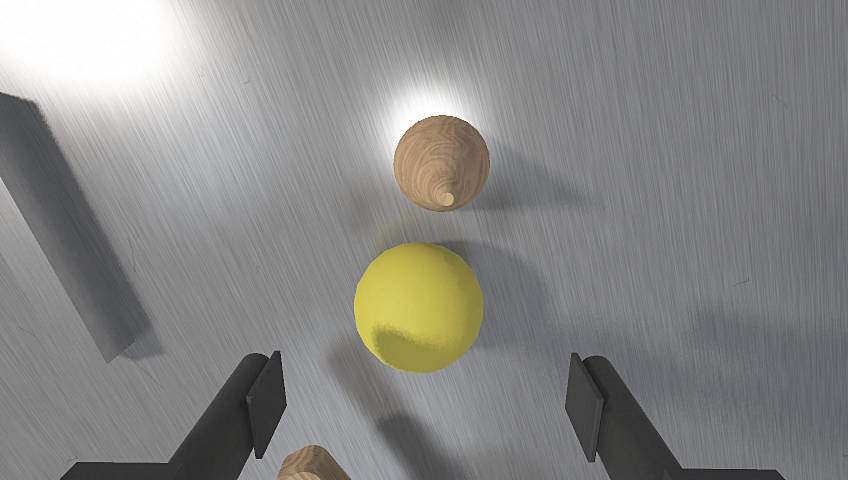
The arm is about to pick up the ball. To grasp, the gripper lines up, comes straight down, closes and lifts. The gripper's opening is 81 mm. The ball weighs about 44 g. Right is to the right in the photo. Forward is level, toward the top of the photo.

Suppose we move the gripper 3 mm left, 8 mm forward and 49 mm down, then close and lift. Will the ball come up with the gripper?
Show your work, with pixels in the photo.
Open fingertips: (314, 282) and (523, 283)
Their height above the table: 30 mm
Way in: clear.
The fingers overlap it by 22 mm from their tips.
Width at the pads: 50 mm
Once gripped, the pads press on it about 15° from head-on.
Weight: about 44 g
Center of mass: (418, 306), 12 mm horizontally from the middle of where it's gripped
The pads can hold that.
Answer: Yes

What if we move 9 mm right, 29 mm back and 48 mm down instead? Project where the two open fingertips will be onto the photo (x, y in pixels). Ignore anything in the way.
(350, 366) and (547, 367)

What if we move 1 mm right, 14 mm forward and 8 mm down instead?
(291, 320) and (566, 322)
